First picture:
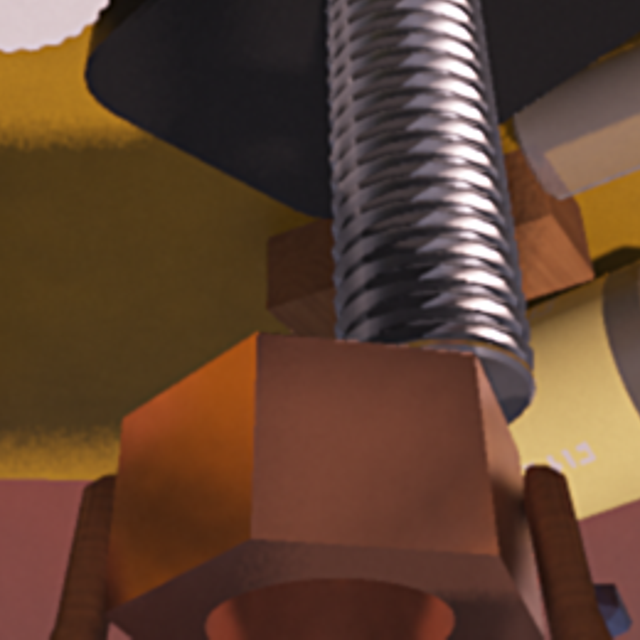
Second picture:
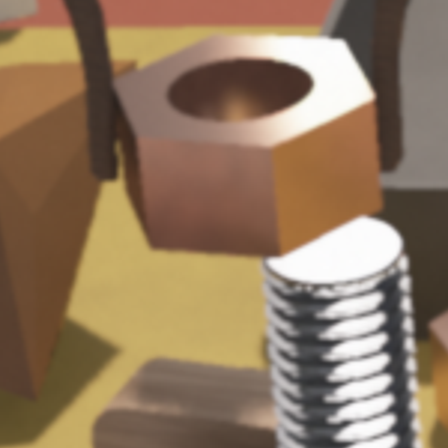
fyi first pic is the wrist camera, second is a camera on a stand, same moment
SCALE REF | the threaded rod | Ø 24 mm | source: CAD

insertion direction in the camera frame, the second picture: [0.08, 0.88, 0.46]
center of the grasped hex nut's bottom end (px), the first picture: (326,432)
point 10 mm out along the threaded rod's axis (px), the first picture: (445,483)
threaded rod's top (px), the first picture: (438,401)
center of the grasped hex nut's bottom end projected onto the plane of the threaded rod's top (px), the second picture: (255,235)
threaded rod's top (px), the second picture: (332,248)
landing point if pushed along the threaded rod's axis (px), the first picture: (325,380)
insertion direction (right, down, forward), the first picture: [-0.03, -0.71, 0.70]
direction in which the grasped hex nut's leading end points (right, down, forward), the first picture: [-0.03, -0.71, 0.70]
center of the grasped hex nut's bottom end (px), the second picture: (252,201)
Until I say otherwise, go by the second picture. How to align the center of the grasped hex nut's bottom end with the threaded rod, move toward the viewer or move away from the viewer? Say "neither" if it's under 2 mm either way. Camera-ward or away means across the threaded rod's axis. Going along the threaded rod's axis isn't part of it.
toward
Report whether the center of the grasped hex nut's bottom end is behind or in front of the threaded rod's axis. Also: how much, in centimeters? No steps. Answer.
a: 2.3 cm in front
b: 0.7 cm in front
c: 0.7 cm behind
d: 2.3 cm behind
c
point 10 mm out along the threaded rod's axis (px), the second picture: (327,193)
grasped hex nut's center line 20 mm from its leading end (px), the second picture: (241,90)
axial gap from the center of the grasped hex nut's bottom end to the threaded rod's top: 0.6 cm
